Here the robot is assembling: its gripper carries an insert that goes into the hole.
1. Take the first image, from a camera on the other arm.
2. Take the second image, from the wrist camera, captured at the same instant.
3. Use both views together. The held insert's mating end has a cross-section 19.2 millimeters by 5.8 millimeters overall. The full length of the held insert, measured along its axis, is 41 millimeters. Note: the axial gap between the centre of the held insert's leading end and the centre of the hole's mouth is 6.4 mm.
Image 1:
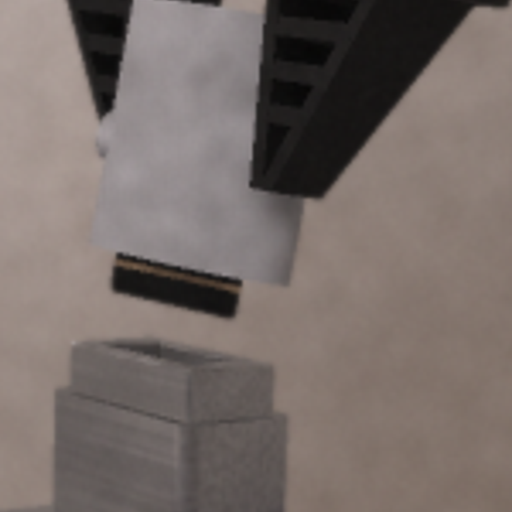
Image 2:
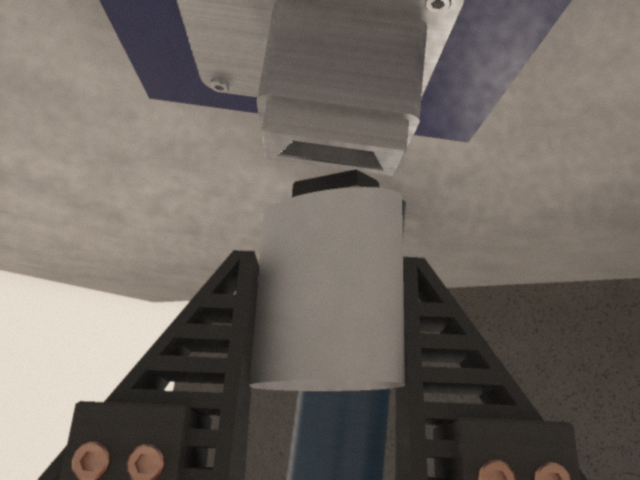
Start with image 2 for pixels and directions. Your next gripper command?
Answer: Tilt the insert's back end 5° to the left and 7° away from the viewer, pivoting on its tip. Turn it 29° clockwise, as seen from its back end. Shift the insert 1 mm away from the viewer. Then slide it straight in.
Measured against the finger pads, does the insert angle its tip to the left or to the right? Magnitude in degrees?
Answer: 0°
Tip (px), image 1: (179, 305)
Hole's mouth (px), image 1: (169, 352)
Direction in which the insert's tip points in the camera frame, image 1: [-0.18, 0.98, 0.01]
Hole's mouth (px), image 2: (331, 154)
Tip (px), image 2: (330, 181)
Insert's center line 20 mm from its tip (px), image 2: (326, 273)
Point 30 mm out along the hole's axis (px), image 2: (313, 295)
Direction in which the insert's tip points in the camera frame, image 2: [0.04, -0.92, 0.38]
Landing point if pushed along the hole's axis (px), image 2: (334, 152)
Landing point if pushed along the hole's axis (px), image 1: (178, 352)
